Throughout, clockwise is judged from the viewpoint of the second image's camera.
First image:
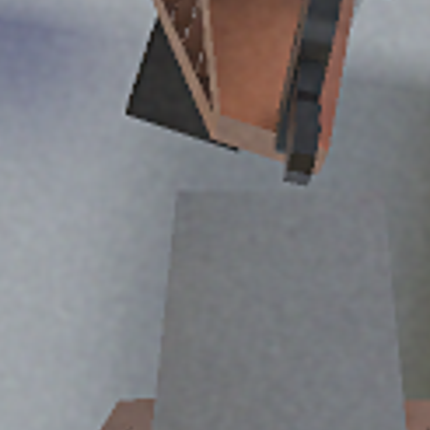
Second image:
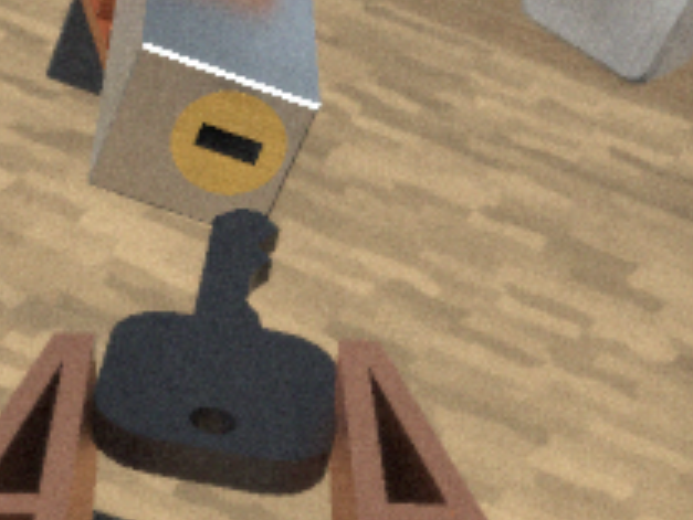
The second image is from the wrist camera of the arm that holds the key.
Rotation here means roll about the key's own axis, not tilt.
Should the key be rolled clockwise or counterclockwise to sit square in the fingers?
counterclockwise

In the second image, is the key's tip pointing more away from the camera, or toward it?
away
